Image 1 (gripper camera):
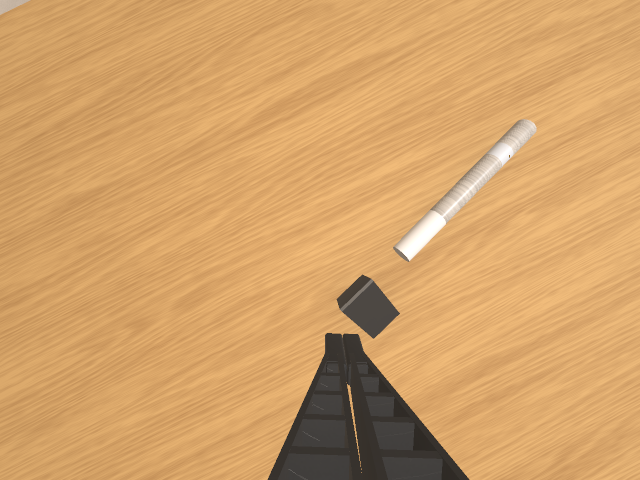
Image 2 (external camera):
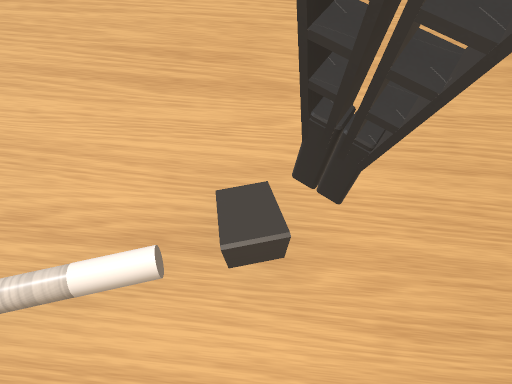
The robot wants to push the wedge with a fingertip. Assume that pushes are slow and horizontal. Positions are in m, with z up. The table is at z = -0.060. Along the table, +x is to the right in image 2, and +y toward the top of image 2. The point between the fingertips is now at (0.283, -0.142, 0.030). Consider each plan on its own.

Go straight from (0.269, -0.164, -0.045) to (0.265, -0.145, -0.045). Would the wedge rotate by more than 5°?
No

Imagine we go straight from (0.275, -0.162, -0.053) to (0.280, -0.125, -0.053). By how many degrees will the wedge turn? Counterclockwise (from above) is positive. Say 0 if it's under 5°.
60

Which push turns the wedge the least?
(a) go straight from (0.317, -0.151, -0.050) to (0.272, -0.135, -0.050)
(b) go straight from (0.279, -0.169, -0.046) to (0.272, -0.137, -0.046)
(a)

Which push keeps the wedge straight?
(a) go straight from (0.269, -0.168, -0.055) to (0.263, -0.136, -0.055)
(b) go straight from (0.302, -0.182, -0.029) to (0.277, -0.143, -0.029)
(a)
